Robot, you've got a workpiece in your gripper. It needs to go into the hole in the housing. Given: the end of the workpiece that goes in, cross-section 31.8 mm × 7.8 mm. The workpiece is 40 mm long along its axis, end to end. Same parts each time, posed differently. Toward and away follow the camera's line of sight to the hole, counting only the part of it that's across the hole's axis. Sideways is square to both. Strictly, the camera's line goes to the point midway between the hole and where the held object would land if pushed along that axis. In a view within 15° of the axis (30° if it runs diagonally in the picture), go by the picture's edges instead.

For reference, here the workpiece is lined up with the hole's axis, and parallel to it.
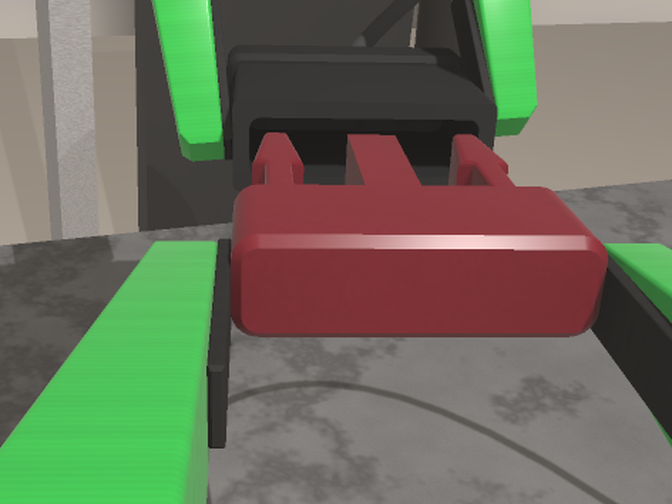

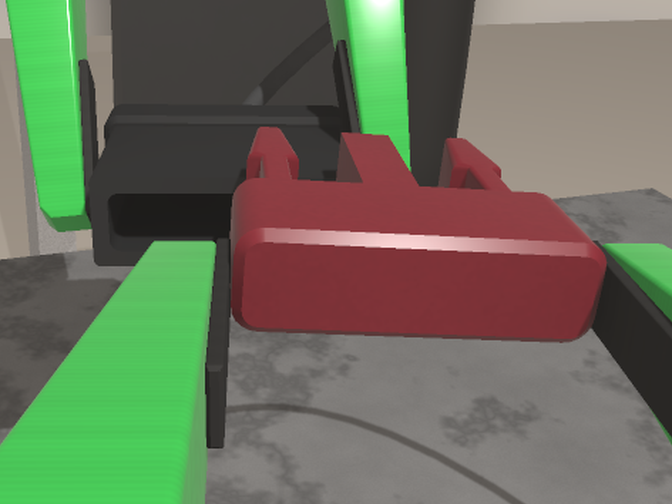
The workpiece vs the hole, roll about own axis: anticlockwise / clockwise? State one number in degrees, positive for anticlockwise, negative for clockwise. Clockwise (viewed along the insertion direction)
-3
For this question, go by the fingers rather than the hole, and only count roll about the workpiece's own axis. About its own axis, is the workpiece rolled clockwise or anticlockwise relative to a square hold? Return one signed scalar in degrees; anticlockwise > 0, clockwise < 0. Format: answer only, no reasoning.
-3
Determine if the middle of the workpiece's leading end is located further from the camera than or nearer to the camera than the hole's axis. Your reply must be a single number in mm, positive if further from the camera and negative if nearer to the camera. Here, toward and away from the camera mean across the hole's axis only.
-5.8
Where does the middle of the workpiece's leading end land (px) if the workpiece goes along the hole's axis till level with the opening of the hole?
(360, 159)

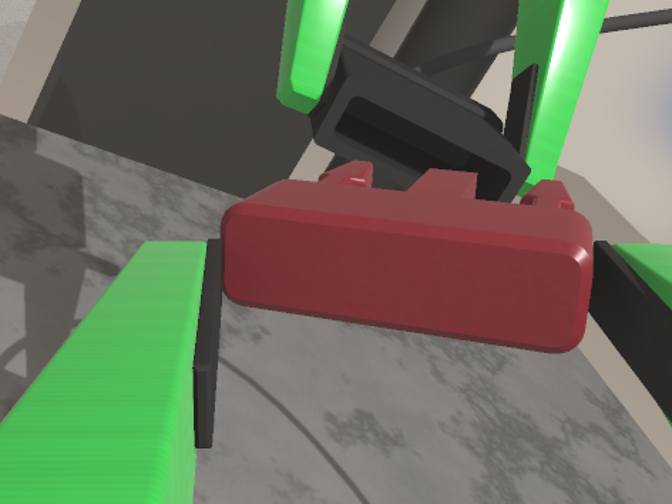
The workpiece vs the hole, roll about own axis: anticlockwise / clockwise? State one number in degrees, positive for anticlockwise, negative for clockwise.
26
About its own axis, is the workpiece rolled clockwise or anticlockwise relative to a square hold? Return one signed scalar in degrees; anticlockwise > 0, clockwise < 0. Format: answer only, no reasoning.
-2
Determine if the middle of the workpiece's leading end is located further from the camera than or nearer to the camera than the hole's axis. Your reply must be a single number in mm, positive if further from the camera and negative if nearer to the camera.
-6.0
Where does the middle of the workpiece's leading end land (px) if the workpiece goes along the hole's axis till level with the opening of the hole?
(412, 124)

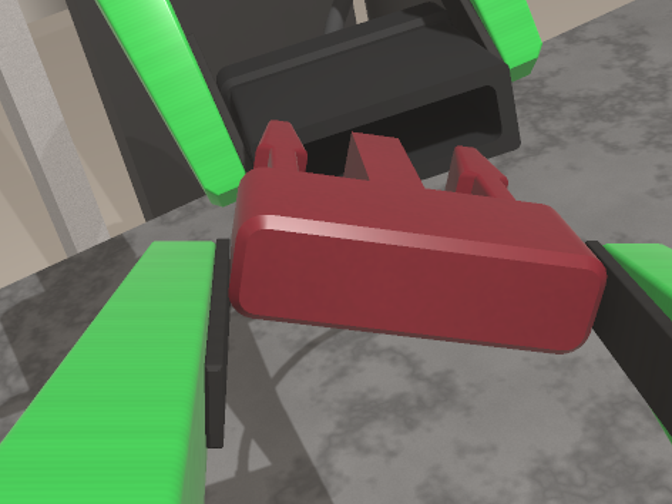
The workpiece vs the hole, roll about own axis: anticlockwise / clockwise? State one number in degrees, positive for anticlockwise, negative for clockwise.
-24
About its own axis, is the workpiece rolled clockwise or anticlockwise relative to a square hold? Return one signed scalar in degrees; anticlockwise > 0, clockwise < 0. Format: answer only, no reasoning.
-7
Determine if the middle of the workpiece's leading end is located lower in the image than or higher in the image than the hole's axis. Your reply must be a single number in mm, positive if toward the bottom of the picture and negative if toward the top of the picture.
0.7
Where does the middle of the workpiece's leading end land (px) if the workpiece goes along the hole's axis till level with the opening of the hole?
(362, 152)
